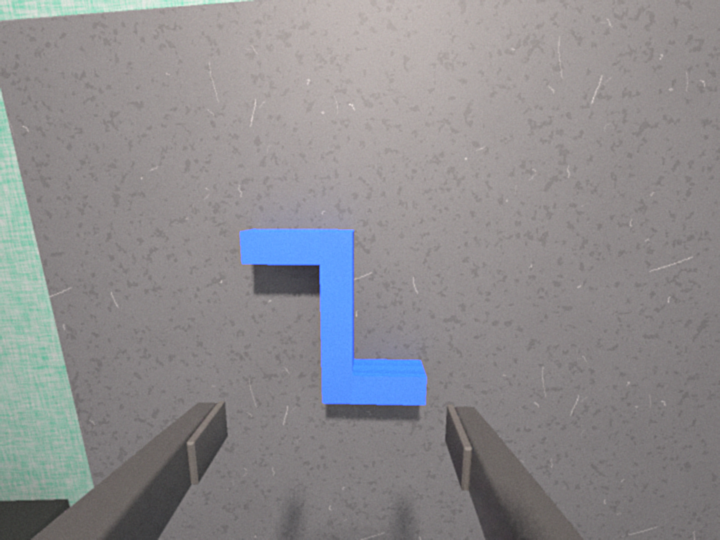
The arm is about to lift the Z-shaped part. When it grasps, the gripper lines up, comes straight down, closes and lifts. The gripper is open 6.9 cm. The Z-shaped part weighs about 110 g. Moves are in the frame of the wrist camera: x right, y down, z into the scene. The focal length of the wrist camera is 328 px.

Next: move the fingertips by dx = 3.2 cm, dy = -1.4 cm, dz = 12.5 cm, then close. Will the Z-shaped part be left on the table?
Yes
